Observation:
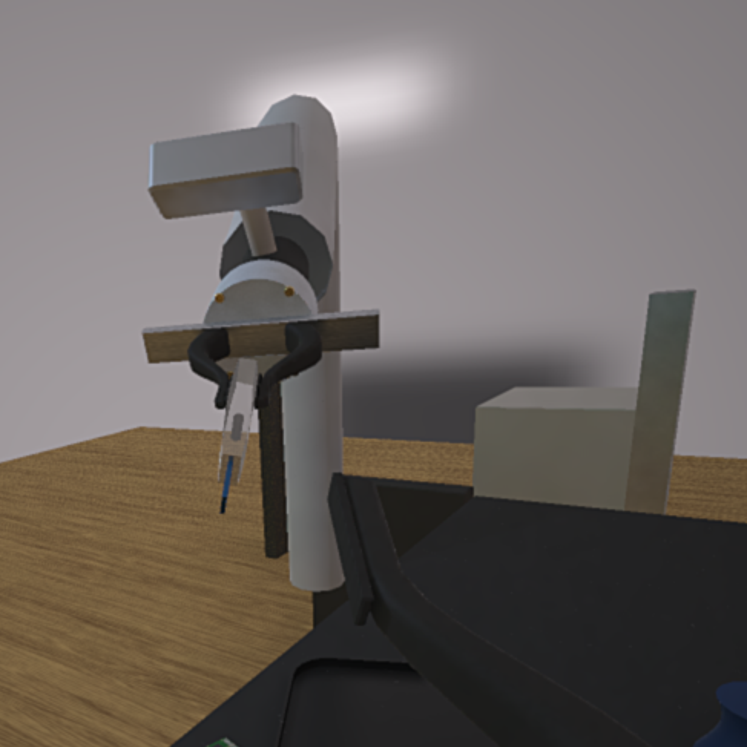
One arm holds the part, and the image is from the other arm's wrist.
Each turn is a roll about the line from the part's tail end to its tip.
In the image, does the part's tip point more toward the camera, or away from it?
toward

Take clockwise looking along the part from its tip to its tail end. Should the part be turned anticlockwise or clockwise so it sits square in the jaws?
anticlockwise

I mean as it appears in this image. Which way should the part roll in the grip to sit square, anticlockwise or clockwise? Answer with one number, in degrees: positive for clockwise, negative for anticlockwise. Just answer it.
-14
